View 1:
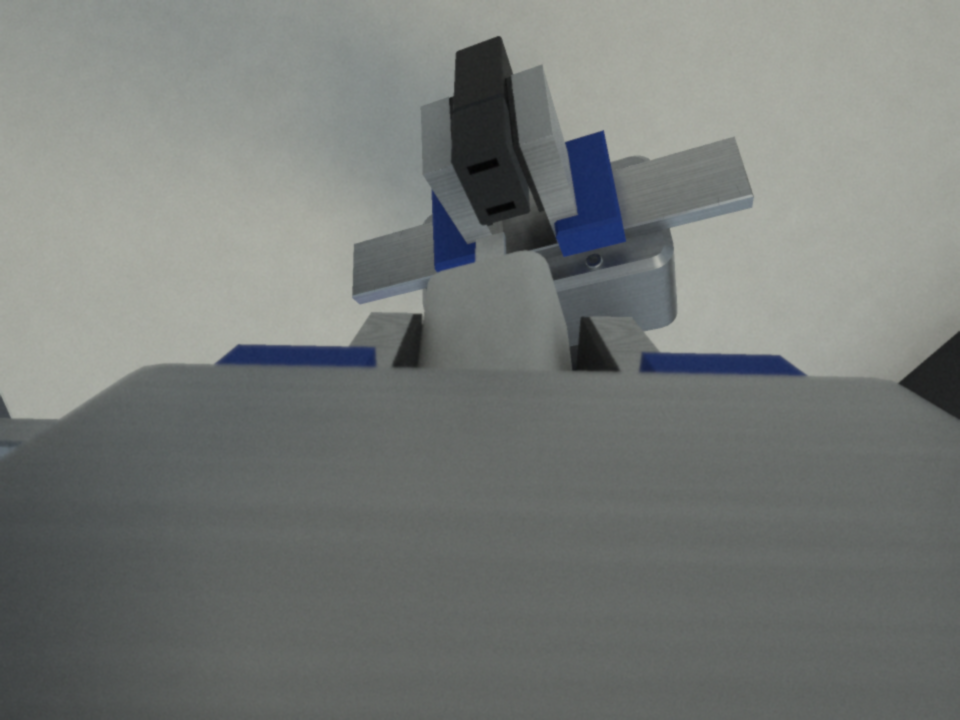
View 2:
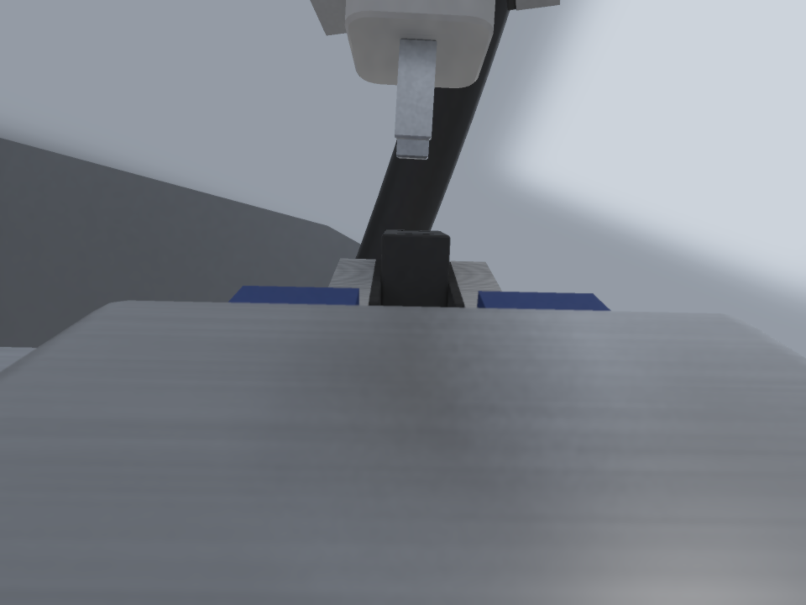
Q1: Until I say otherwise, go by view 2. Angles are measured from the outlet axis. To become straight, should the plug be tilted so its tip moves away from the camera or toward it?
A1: It should be tilted so its tip moves away from the camera.

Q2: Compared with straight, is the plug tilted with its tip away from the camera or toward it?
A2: It's tilted with its tip toward the camera.

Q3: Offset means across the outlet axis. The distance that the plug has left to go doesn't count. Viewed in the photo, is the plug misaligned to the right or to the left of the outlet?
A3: Left

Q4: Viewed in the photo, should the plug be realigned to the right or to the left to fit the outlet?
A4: Right

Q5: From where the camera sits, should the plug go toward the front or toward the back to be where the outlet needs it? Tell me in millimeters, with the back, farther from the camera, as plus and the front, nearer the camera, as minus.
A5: +7.5 mm

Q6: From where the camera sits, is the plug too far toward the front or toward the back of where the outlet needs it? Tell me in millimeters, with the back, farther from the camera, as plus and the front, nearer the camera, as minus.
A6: -7.5 mm

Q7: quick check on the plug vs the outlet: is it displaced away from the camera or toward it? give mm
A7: toward the camera, 7.5 mm

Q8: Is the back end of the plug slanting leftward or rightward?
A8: It slants rightward.

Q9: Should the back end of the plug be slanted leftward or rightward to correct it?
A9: It should be slanted leftward.
